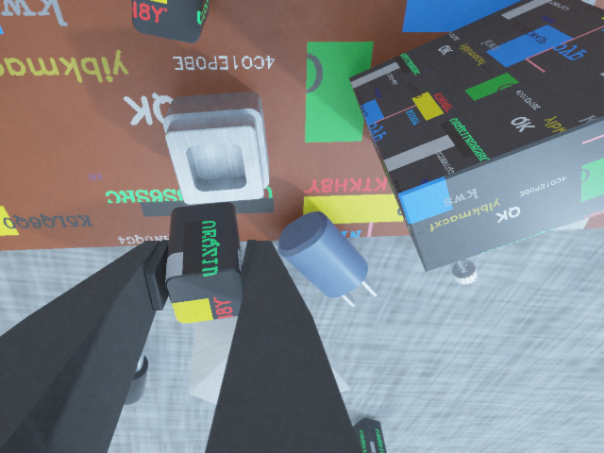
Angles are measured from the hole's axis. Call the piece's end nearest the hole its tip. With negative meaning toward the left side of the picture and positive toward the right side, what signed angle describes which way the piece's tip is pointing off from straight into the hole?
-6.2°
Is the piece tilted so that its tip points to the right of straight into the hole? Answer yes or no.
no
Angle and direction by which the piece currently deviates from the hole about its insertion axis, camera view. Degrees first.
2.7° clockwise
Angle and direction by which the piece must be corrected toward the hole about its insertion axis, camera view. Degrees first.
2.7° counterclockwise
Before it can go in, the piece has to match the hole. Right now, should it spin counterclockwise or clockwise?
counterclockwise
